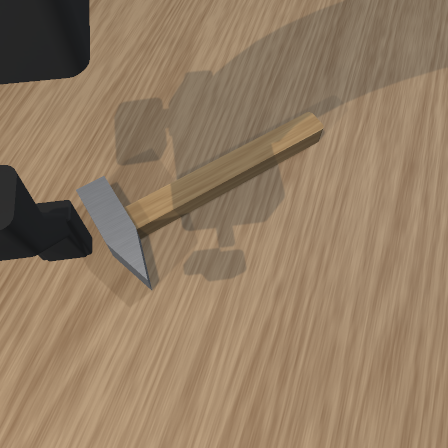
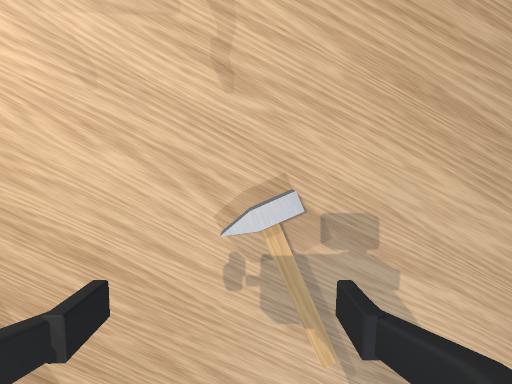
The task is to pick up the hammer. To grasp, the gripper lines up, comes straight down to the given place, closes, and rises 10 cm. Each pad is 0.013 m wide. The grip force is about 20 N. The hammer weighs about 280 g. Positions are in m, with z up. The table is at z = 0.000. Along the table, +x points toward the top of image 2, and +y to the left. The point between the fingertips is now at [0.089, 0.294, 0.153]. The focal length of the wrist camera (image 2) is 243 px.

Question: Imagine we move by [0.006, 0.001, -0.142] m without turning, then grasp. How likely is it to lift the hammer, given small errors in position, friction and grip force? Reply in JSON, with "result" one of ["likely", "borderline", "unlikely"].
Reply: {"result": "unlikely"}

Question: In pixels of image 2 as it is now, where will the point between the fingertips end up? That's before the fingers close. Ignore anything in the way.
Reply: [237, 218]
